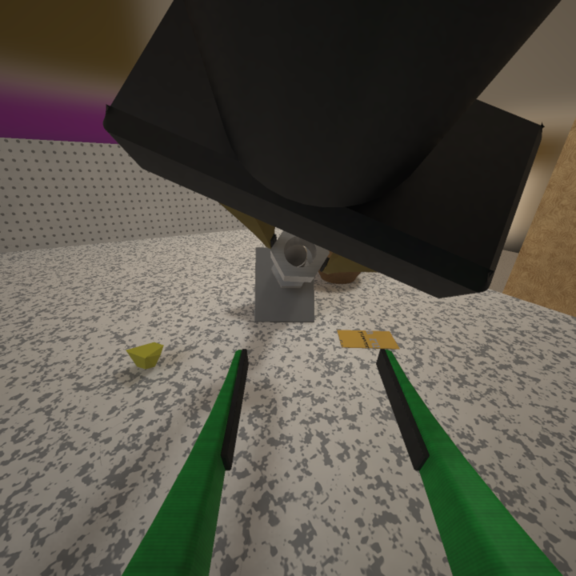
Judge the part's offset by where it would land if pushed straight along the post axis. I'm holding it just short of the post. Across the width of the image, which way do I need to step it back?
To the left.
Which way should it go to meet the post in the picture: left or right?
Left
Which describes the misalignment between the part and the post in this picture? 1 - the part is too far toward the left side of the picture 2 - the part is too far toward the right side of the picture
2
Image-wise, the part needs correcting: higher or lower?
Higher
